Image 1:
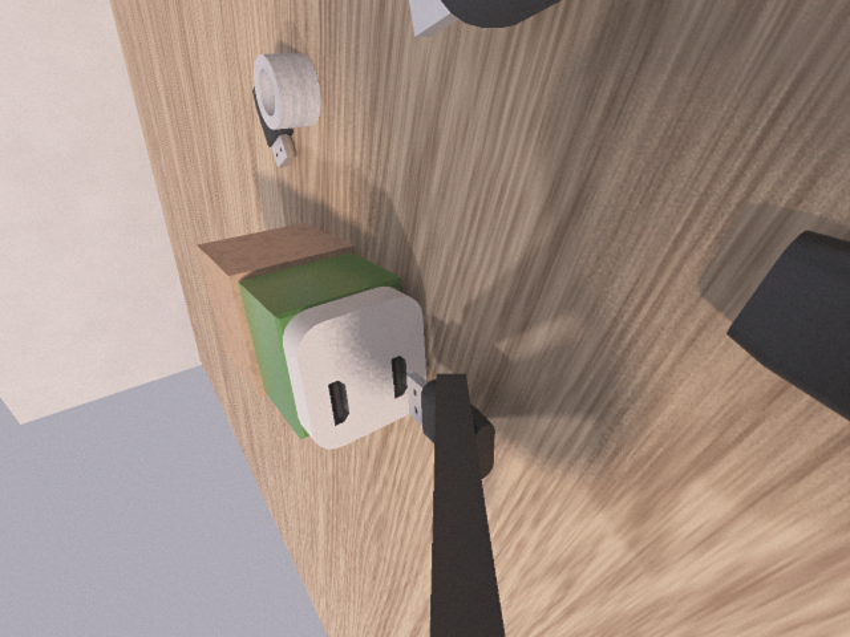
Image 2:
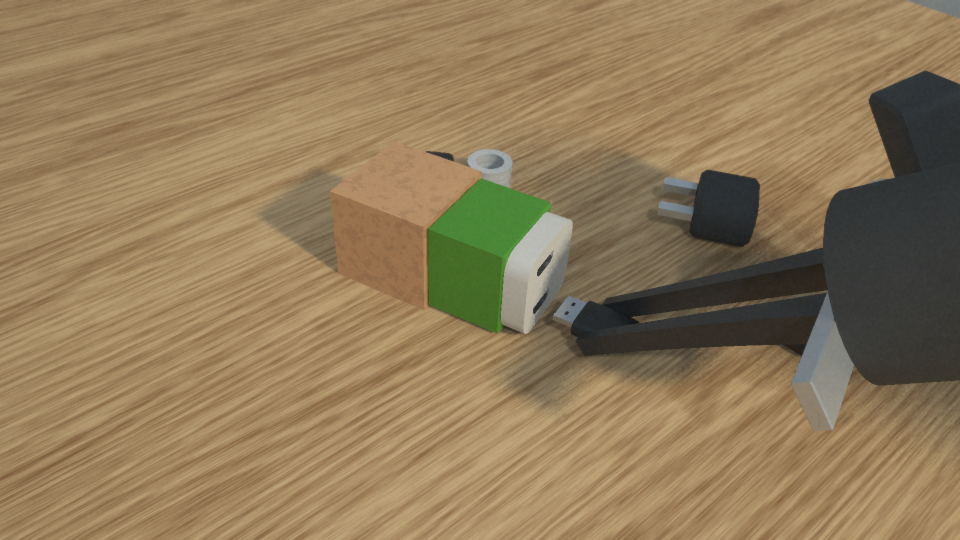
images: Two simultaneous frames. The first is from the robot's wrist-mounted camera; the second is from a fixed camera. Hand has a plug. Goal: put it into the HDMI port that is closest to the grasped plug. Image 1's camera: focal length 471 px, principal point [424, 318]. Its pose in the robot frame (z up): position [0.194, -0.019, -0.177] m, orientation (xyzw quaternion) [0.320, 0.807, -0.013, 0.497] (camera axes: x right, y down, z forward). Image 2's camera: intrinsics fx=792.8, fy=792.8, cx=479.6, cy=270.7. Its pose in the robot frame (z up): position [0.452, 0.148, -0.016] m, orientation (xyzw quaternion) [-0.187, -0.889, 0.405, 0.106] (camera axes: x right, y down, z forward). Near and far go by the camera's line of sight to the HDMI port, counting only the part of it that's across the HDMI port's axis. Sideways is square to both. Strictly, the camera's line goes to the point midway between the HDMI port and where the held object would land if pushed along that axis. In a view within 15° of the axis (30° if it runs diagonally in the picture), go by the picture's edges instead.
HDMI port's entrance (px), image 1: [399, 376]
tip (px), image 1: [414, 391]
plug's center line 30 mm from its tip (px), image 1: [480, 450]
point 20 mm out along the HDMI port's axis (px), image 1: [439, 407]
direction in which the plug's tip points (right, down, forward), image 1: [-0.57, -0.37, 0.74]
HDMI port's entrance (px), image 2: [540, 302]
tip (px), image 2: [560, 309]
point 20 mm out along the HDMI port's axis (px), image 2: [584, 320]
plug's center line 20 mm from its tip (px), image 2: [605, 326]
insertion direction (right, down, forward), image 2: [-0.87, -0.34, 0.35]
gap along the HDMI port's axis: 9.0 mm
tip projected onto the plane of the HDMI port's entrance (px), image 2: [540, 301]
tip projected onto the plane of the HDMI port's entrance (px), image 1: [397, 378]
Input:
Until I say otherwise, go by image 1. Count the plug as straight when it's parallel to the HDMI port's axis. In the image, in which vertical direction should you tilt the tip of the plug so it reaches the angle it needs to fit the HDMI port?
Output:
Down
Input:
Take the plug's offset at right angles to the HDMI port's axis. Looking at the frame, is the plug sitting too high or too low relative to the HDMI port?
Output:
Too low
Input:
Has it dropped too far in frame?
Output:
Yes
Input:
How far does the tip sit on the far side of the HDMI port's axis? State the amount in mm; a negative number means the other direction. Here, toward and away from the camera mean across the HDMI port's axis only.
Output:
-0.3
